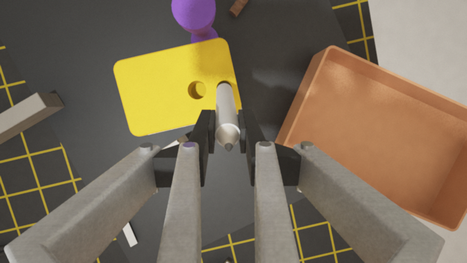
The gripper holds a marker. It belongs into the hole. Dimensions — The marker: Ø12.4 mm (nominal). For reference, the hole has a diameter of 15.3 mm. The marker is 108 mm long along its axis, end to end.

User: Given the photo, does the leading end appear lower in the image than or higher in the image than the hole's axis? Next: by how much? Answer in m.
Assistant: 0.0017 m higher
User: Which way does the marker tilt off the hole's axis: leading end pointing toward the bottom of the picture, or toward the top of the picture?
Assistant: up
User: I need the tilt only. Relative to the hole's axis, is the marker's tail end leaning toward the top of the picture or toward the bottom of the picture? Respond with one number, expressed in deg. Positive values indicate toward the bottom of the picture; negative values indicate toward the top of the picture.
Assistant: 17.9
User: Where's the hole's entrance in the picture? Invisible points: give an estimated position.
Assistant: (196, 90)
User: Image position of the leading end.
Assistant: (224, 87)
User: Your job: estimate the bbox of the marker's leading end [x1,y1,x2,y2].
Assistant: [217, 81, 230, 94]
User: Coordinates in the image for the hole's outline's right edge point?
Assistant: (206, 90)
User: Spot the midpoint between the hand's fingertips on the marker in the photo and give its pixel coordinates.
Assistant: (226, 119)
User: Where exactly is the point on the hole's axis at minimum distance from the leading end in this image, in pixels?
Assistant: (196, 89)
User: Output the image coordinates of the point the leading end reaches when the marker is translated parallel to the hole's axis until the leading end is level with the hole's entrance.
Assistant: (224, 87)
